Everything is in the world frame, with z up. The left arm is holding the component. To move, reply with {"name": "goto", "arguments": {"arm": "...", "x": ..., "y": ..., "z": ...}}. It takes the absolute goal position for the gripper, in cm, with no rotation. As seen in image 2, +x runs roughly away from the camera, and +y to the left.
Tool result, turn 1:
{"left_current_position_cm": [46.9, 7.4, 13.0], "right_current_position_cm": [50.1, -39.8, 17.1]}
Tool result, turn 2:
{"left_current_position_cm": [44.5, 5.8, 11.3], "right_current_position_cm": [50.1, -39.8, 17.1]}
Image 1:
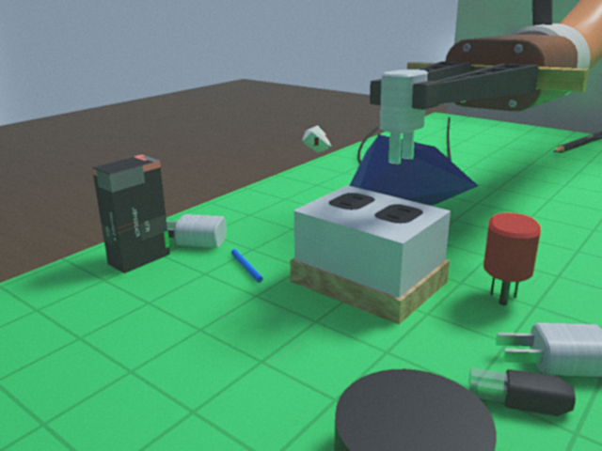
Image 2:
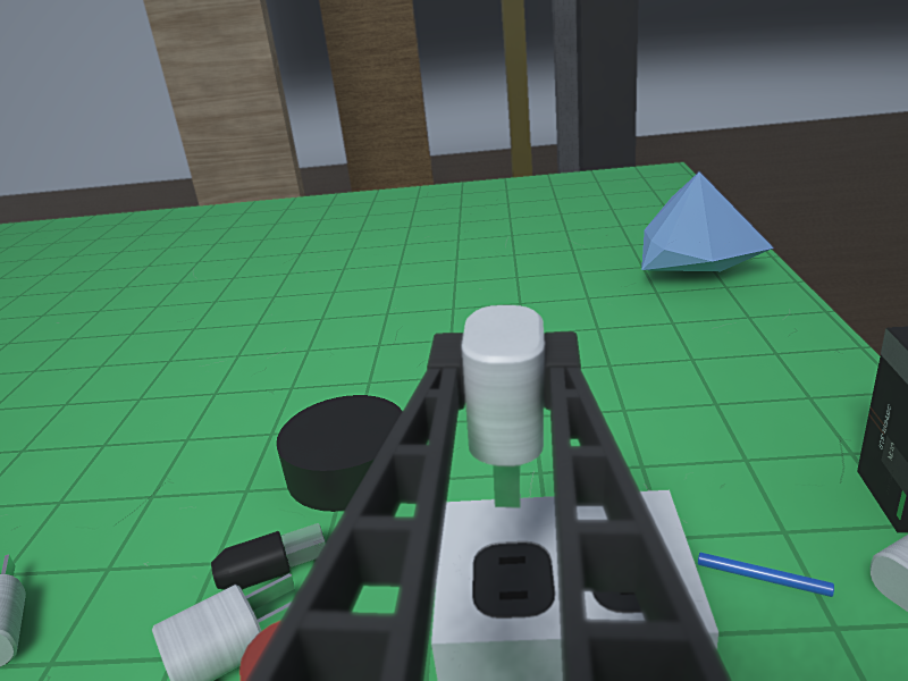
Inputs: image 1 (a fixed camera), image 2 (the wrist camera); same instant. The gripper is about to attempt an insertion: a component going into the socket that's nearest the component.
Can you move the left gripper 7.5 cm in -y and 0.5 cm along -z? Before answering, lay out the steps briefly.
Now at [44.5, 5.8, 11.3]
Move by [0.0, -7.5, -0.5]
x: 44.5 + 0.0 = 44.5
y: 5.8 - 7.5 = -1.7
z: 11.3 - 0.5 = 10.8
Answer: {"name": "goto", "arguments": {"arm": "left", "x": 44.5, "y": -1.7, "z": 10.8}}
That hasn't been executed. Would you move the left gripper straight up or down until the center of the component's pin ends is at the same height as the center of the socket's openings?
{"name": "goto", "arguments": {"arm": "left", "x": 44.5, "y": 5.8, "z": 8.2}}
